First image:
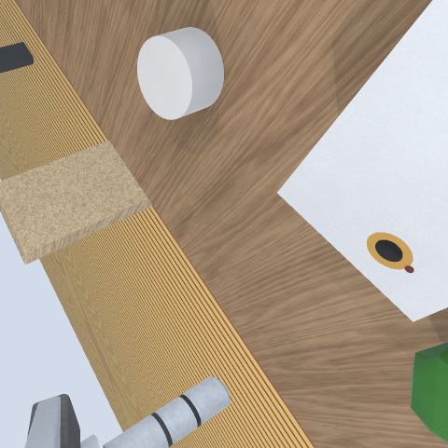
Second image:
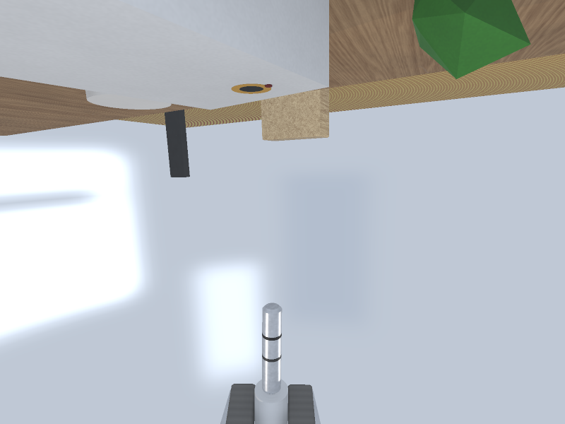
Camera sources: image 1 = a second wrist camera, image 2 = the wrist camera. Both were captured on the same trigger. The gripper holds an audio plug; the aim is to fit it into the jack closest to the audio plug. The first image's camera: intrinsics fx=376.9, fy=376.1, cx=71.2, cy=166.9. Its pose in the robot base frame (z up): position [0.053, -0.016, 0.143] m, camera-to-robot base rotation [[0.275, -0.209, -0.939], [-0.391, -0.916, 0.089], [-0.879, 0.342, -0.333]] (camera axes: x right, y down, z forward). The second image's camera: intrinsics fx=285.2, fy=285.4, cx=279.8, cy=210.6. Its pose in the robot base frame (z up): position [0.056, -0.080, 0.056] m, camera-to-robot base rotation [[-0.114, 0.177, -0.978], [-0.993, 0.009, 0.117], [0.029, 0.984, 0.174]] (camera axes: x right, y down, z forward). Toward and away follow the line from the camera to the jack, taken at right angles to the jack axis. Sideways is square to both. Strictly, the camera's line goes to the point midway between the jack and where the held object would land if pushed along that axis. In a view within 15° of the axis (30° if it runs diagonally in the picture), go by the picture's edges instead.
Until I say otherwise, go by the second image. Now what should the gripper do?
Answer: Tilt the audio plug's tail end 2.5° to the right, pivoting on its tip. Move the audio plug 4 mm to the left and 1 mm away from the viewer. Then push it straight in.

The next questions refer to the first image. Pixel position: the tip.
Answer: (221, 388)

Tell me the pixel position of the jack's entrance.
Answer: (388, 250)

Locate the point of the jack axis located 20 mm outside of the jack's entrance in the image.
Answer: (343, 281)

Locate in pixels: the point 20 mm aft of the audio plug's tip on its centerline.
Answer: (148, 437)

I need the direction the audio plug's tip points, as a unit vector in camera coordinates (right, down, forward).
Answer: [0.89, -0.30, 0.35]

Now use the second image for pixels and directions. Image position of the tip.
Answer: (272, 306)

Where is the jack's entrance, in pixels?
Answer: (251, 89)

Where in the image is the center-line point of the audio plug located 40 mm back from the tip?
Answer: (271, 415)

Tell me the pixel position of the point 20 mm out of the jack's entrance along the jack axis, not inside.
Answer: (254, 160)

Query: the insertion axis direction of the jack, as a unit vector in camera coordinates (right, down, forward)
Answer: [-0.03, -0.98, -0.17]

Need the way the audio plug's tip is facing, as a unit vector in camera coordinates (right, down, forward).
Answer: [0.01, -0.99, -0.16]

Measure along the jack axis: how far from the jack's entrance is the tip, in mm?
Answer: 66 mm

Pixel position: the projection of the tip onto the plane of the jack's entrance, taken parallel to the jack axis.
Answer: (264, 87)

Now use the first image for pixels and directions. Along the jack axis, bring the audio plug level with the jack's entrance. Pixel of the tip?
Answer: (396, 263)
